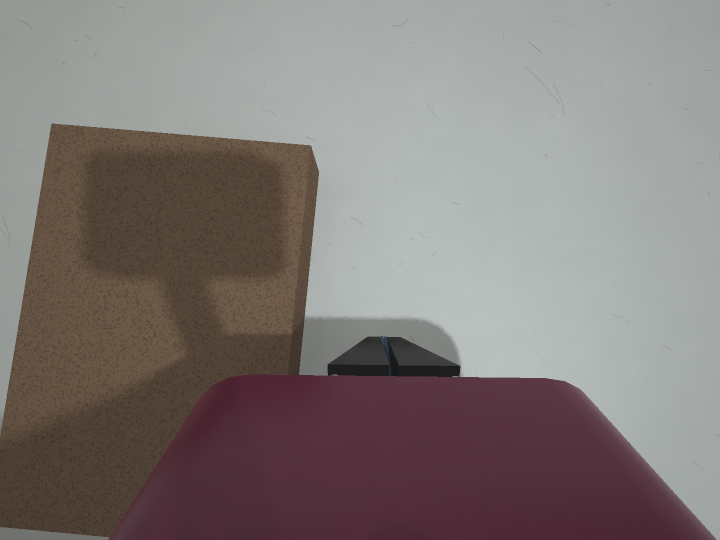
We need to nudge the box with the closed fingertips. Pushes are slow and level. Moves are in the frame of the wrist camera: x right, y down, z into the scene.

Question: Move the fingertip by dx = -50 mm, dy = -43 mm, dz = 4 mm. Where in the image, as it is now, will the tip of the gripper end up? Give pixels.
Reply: (268, 244)

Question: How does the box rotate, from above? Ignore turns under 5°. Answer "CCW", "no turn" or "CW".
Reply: CCW

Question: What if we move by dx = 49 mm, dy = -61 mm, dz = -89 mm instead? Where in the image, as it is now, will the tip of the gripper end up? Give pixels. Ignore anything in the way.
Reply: (646, 128)

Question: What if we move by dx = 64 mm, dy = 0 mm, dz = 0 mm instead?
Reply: (534, 343)

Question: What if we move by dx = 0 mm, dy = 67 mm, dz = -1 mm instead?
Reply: (383, 501)
